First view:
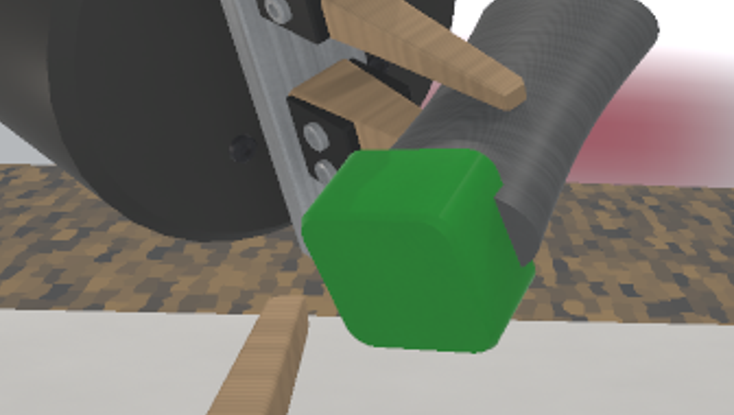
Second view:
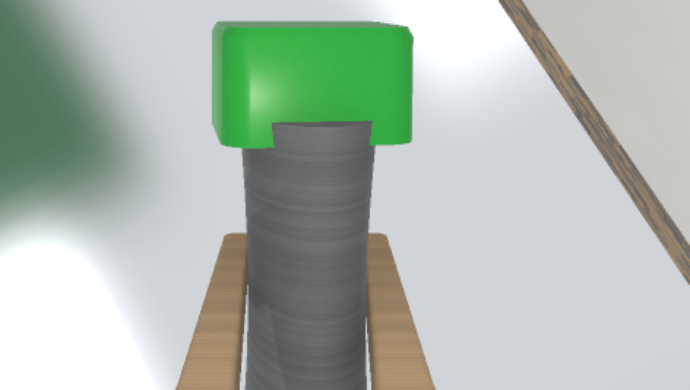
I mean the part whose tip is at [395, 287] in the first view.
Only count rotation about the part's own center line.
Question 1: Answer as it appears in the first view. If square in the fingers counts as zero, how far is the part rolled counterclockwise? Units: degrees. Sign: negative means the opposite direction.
9

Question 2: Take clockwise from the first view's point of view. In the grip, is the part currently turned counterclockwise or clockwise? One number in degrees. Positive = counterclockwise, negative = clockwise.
9

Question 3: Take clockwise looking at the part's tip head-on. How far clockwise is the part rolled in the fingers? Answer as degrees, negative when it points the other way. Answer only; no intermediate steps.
-9

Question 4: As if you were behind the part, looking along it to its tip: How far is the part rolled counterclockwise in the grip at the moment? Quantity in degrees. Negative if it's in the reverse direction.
-9
